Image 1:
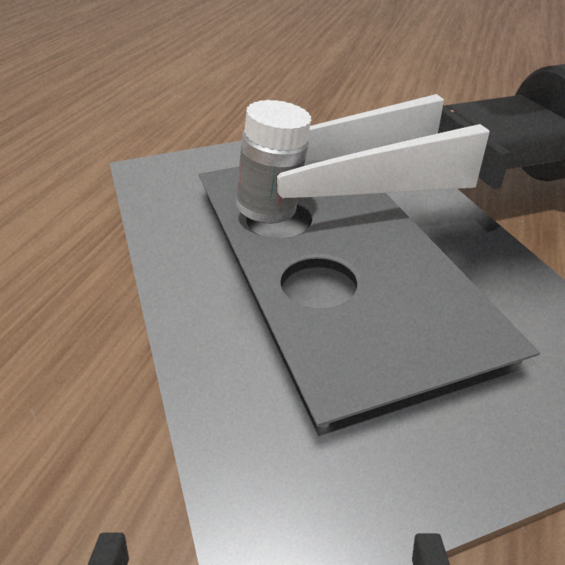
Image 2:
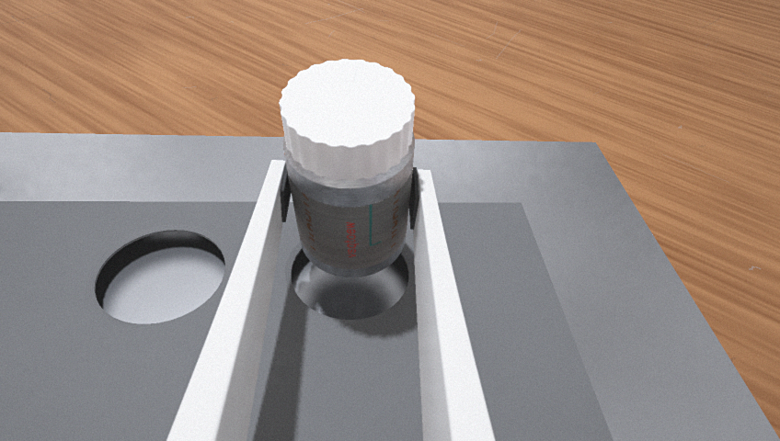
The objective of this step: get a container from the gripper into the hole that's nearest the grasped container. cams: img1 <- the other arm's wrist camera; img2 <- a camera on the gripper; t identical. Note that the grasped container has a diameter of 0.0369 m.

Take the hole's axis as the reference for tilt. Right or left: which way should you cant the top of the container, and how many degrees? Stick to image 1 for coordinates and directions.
Left, 9 degrees

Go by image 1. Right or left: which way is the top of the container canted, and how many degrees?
Right, 9 degrees

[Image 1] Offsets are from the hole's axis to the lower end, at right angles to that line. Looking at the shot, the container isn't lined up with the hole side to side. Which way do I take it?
Right

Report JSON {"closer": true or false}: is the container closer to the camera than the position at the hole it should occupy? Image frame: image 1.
{"closer": true}

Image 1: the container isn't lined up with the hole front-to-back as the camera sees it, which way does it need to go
back, away from the camera
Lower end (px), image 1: (265, 207)
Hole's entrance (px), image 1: (279, 217)
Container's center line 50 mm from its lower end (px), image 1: (276, 131)
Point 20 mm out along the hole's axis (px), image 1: (278, 189)
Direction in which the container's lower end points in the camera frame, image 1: [-0.14, 0.74, 0.65]
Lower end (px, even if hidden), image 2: (353, 235)
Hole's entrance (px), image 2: (350, 269)
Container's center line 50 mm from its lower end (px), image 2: (349, 128)
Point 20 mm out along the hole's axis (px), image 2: (351, 228)
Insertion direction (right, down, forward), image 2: [-0.07, 0.72, 0.69]
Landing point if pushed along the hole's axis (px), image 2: (352, 251)
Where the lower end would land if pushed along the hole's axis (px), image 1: (266, 219)
